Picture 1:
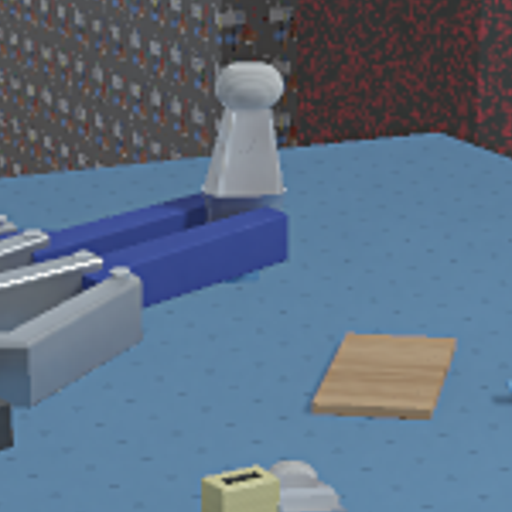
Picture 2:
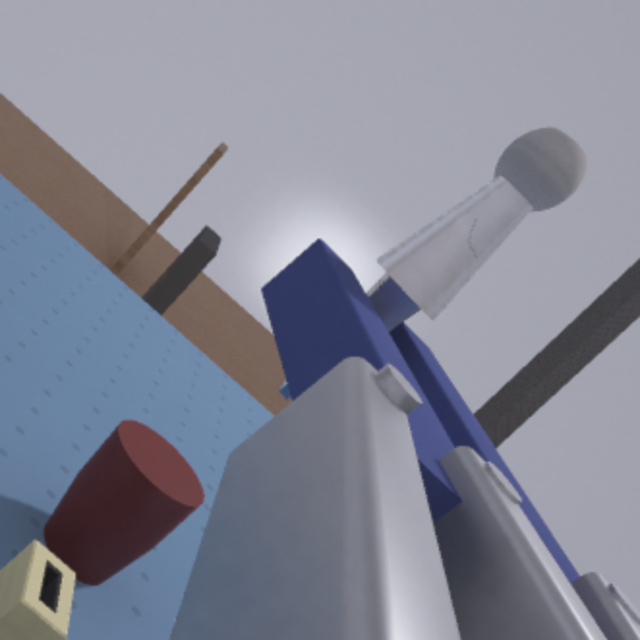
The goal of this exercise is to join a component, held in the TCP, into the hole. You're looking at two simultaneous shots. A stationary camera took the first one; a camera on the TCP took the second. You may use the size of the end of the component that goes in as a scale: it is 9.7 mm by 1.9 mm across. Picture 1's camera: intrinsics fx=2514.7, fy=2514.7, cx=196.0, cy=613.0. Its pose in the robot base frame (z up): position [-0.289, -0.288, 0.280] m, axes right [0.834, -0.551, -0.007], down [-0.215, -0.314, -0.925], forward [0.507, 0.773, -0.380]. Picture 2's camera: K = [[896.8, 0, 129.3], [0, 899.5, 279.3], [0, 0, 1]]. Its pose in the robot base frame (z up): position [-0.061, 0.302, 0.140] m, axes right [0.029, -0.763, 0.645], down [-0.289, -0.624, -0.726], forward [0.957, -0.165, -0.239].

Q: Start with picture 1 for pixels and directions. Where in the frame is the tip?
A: (239, 281)
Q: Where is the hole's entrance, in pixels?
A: (241, 478)
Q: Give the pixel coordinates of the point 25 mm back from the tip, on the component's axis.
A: (244, 189)
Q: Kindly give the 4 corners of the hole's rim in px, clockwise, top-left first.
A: (221, 479), (254, 472), (261, 476), (227, 483)
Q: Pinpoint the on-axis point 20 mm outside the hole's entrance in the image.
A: (244, 410)
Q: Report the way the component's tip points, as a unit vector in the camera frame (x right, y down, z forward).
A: [-0.04, 0.90, 0.44]
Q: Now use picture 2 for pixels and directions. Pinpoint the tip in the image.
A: (285, 390)
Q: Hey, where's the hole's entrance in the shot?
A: (51, 585)
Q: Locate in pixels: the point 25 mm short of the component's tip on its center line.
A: (402, 289)
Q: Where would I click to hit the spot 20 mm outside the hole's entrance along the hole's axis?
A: (128, 518)
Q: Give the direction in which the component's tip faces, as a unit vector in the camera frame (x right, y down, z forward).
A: [-0.71, 0.67, 0.22]
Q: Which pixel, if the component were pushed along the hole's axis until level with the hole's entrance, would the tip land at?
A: (48, 597)
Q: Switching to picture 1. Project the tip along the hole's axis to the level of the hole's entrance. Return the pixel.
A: (230, 480)
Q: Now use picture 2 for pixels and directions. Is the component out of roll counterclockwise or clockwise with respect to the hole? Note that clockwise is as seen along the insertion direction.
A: Clockwise
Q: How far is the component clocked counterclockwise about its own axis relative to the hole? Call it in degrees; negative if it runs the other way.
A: -19
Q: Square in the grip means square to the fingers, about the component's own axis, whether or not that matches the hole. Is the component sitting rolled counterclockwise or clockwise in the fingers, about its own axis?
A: Clockwise
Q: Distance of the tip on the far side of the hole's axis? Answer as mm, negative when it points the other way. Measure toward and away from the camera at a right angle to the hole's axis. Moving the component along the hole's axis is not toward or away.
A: -3.3
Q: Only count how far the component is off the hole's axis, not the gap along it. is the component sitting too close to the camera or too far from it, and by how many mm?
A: too close to the camera, 3.3 mm
